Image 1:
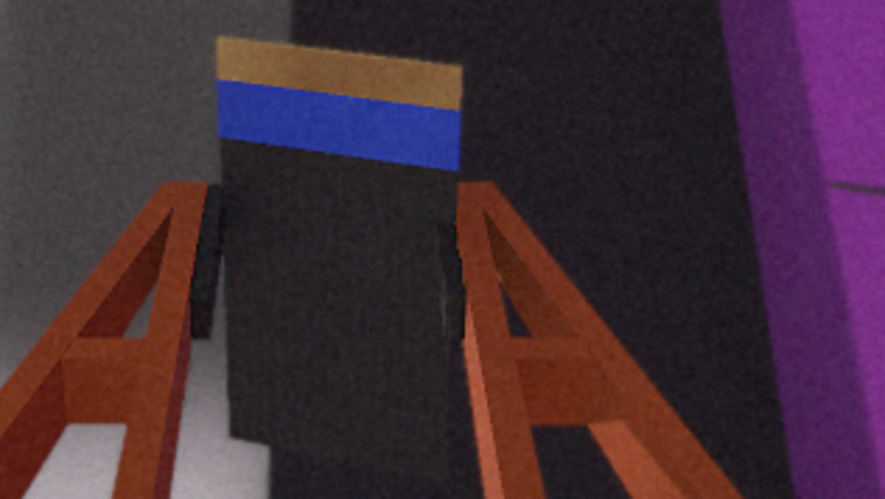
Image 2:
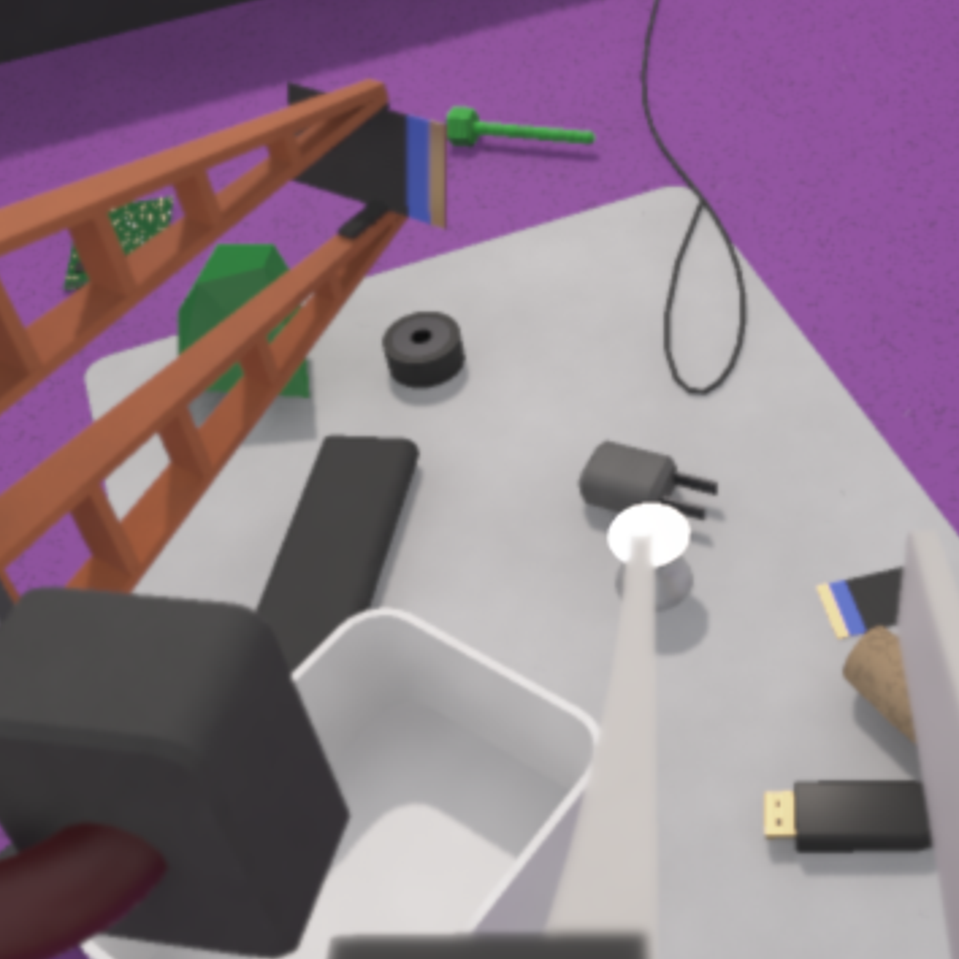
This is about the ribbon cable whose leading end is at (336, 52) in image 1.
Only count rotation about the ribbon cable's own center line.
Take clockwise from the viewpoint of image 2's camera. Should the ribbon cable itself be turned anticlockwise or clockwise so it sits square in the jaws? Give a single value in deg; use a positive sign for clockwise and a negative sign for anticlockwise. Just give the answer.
-17

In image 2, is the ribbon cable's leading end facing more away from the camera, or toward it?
toward
